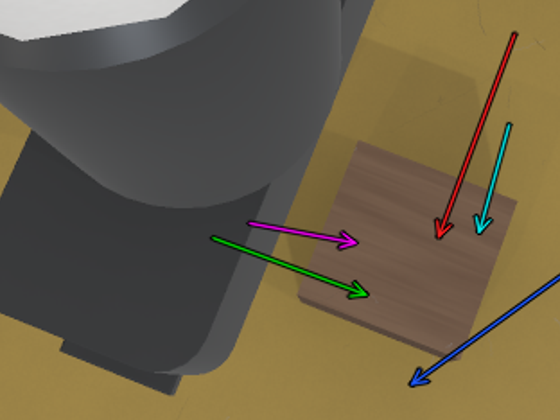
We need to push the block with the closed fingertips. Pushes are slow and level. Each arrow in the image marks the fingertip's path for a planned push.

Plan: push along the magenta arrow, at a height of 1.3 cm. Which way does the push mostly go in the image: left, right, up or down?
right

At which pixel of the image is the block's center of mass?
(405, 253)

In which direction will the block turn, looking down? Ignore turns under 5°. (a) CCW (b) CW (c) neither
c
